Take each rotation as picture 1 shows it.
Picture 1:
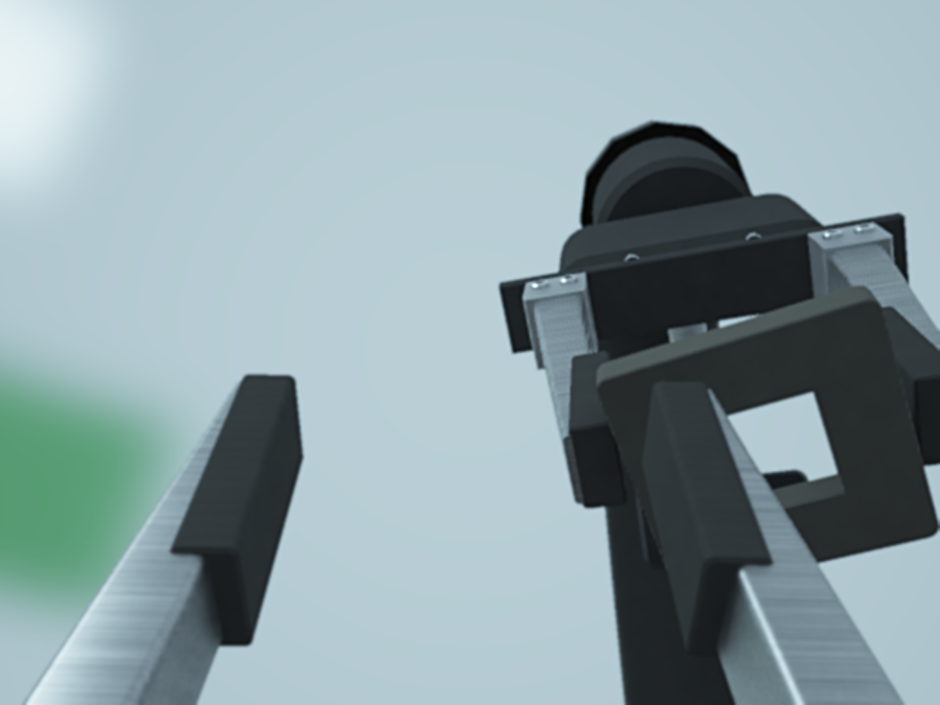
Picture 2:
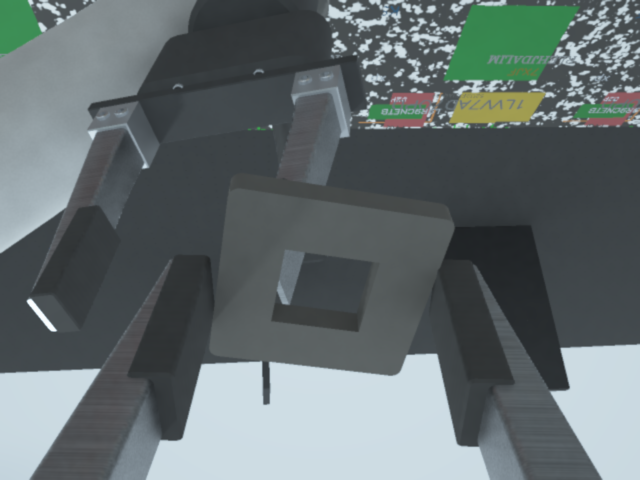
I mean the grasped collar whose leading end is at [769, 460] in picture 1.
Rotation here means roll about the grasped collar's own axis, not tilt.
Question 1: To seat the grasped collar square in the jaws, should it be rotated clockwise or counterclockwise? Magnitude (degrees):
10 deg clockwise
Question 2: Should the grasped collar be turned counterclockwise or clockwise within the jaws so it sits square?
clockwise
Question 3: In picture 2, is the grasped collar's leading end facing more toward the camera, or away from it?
away
